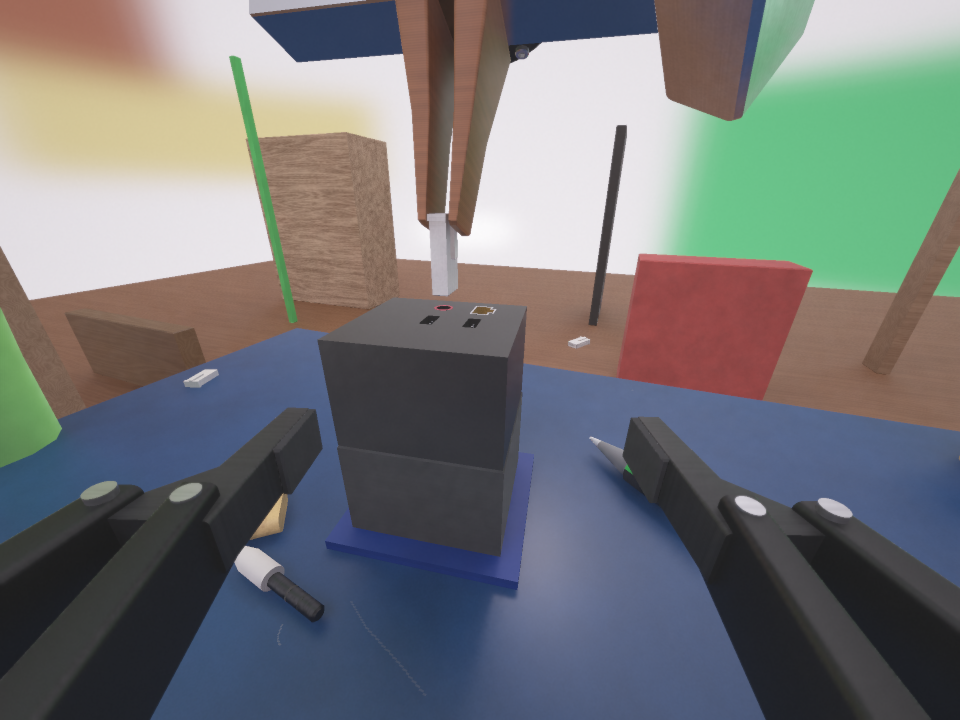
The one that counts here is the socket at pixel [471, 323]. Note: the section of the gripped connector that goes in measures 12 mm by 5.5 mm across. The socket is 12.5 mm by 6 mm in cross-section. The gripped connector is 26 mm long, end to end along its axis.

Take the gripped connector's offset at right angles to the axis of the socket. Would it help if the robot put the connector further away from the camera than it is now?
Yes
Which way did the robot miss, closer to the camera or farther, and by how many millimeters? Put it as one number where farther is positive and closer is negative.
-23.9 mm
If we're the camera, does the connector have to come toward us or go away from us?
away from us
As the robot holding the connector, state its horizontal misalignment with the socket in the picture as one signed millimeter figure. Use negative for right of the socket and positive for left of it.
+10.0 mm
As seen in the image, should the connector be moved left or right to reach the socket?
Right
